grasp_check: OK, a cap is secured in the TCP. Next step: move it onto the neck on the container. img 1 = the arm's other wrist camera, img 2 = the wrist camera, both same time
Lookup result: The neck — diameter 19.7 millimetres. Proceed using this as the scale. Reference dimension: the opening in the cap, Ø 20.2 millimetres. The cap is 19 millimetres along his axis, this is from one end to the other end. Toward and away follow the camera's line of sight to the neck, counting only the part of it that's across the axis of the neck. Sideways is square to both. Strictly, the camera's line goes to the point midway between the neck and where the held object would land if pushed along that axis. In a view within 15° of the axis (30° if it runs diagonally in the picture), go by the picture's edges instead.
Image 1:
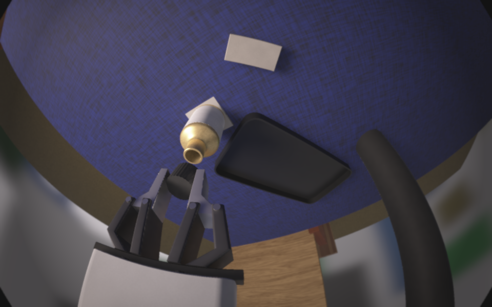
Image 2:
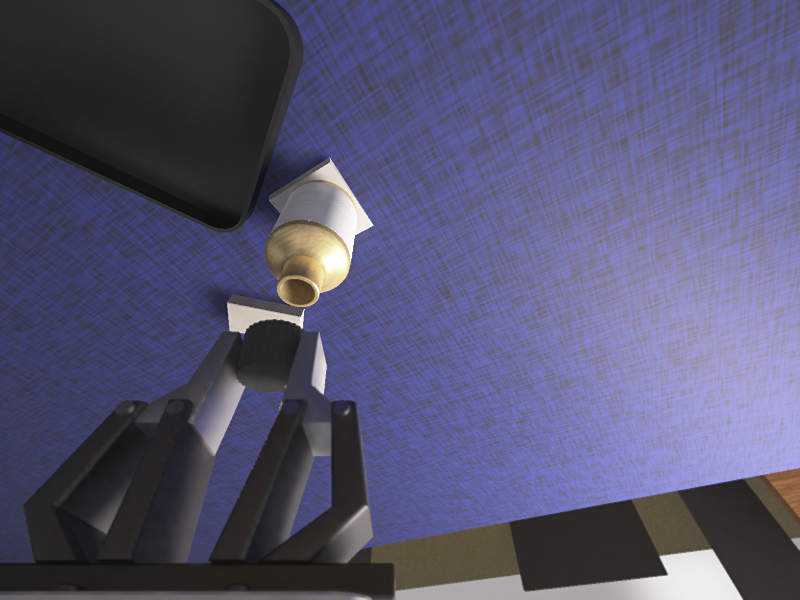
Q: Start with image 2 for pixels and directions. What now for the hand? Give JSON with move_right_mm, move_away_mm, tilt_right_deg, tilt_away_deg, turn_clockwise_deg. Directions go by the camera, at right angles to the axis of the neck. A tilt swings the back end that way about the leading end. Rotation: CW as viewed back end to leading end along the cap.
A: {"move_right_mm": 2.6, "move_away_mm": -3.0, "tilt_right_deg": -9, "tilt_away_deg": -6, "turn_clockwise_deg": 0}
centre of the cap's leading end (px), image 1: [188, 174]
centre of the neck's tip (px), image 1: [192, 156]
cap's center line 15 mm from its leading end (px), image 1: [181, 185]
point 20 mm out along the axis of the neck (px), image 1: [187, 170]
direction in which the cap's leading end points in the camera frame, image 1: [0.13, -0.48, 0.87]
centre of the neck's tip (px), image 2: [297, 292]
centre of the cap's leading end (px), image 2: [276, 336]
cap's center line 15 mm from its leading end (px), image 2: [272, 369]
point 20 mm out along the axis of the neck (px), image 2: [288, 322]
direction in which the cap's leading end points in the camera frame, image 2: [-0.13, -0.77, 0.63]
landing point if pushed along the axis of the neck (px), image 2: [290, 295]
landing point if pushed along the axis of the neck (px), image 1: [196, 155]

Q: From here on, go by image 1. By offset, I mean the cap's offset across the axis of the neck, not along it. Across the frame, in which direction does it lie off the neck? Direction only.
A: right

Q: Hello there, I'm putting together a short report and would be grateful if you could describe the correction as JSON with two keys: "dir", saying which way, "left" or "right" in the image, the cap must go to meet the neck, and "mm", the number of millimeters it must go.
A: {"dir": "left", "mm": 2}
